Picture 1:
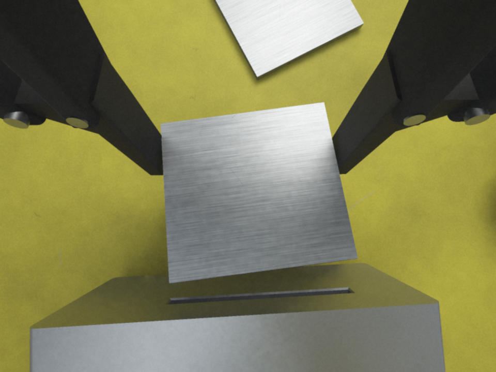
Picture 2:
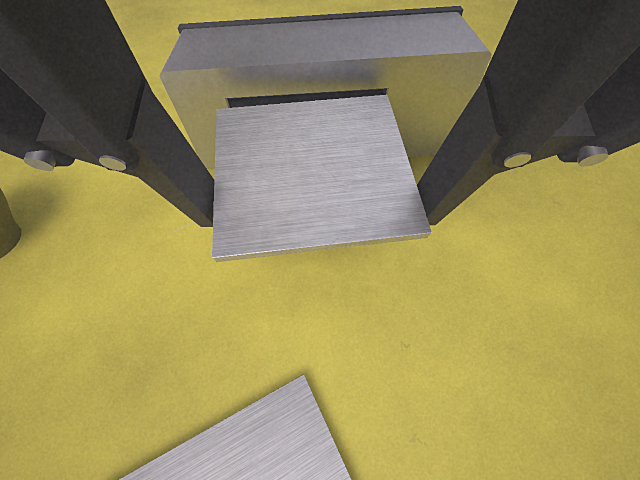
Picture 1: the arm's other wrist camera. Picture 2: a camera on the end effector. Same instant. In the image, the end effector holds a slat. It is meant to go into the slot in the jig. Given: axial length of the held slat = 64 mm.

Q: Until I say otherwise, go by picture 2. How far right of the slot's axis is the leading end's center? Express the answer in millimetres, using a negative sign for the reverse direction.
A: -2
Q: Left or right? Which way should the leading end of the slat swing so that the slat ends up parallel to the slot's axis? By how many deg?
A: right, 5°
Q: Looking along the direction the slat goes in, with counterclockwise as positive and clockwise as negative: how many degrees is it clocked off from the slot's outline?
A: -2°
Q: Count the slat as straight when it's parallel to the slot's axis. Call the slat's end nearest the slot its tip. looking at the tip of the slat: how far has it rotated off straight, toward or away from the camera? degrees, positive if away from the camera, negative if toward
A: -9°
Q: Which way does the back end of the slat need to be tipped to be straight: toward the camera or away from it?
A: The back end needs to be tipped toward the camera.
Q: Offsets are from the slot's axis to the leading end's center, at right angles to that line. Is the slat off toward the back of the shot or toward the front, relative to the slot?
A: Toward the front
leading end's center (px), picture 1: (263, 270)
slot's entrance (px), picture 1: (260, 295)
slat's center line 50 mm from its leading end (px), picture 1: (246, 145)
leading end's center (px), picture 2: (303, 105)
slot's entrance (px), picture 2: (307, 99)
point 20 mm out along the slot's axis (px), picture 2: (308, 127)
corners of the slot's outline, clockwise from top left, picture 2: (226, 99), (387, 89), (385, 99), (230, 109)
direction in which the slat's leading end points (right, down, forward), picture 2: [-0.13, -0.90, 0.42]
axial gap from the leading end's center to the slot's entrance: 10 mm
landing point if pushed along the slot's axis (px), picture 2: (303, 91)
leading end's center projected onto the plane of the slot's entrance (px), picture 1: (265, 299)
